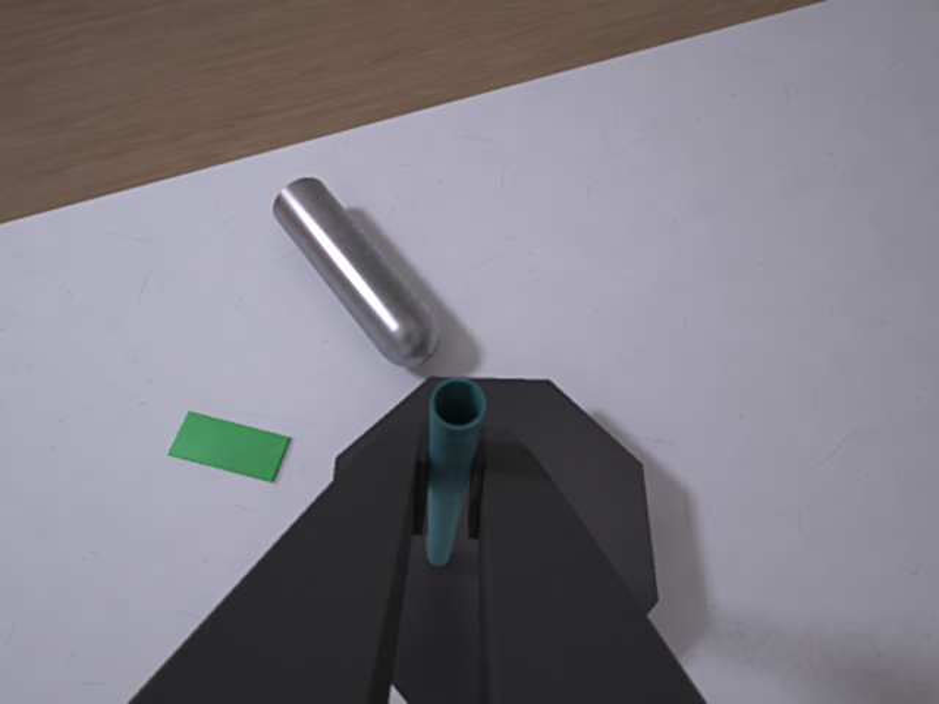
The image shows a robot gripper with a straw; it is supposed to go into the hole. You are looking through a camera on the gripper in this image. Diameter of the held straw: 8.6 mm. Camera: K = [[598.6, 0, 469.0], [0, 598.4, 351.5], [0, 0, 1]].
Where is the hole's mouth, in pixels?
[440, 540]
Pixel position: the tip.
[439, 554]
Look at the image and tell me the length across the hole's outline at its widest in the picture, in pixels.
35 px
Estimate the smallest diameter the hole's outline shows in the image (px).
33 px
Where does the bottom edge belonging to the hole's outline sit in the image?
[439, 558]
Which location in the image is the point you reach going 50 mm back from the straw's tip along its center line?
[442, 529]
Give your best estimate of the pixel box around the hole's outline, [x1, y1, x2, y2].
[423, 523, 456, 558]
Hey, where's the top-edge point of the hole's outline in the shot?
[440, 523]
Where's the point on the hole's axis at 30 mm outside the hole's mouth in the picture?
[439, 527]
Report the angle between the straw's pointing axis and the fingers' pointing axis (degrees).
48°
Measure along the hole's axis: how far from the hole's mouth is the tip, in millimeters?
Can't tell exactly from nearly end-on: roughly 0 to 13 mm. A look from the side would settle it.
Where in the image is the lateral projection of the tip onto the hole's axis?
[439, 538]
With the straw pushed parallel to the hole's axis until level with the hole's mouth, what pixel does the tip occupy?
[439, 556]
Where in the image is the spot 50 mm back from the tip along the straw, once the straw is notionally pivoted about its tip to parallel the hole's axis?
[437, 533]
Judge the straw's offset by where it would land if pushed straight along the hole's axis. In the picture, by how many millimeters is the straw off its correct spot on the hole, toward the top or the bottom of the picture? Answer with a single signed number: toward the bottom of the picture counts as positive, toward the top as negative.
+5.8 mm
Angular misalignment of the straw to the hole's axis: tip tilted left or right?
left
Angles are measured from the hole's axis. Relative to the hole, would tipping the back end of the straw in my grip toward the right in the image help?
No
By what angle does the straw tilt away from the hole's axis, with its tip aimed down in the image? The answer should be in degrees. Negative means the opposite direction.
1
